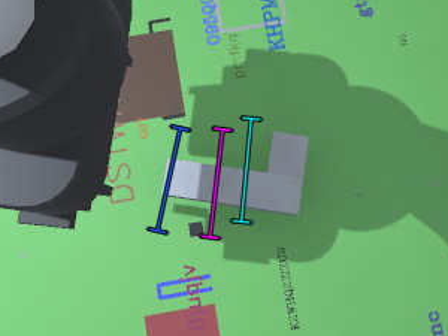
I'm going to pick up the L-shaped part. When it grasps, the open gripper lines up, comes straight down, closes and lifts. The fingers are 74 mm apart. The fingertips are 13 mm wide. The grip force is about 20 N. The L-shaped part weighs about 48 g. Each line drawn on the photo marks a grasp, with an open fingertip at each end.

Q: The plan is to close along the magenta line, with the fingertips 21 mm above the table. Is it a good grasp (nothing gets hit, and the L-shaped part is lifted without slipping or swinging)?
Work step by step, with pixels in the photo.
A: Open fingertips: (209, 237) and (222, 129)
Way in: clear.
Between the pads: nothing. They close 4 mm short of it.
Answer: No.
